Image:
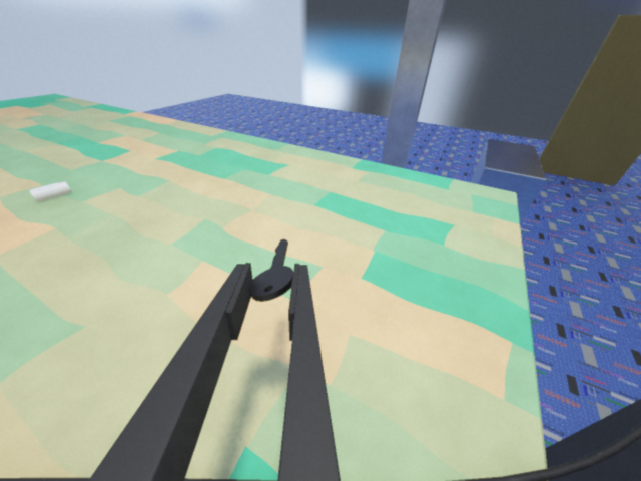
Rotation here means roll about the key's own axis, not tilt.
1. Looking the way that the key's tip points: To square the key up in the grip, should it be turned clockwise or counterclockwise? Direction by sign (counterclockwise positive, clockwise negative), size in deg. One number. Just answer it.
-19
